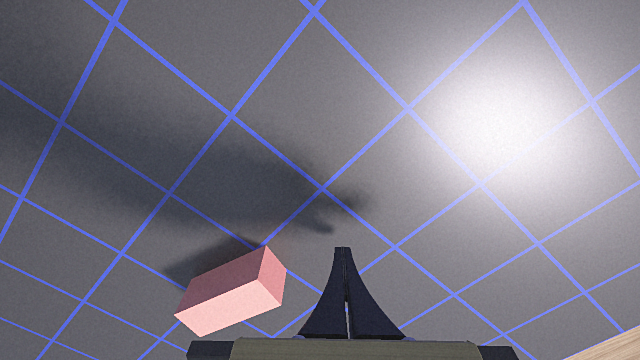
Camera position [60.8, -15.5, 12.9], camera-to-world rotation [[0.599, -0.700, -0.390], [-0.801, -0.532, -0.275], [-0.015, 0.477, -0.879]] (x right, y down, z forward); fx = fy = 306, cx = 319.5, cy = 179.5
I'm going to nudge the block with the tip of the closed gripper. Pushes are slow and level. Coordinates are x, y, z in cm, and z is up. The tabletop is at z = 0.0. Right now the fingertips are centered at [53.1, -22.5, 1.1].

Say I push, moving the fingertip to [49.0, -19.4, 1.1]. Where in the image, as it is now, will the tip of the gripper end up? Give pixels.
[248, 269]

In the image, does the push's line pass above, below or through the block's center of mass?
Above it

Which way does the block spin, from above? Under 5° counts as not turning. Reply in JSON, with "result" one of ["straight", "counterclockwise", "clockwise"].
{"result": "counterclockwise"}

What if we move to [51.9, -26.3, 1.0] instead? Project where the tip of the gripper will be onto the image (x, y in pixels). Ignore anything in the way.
[383, 294]

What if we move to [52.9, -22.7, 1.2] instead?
[343, 254]
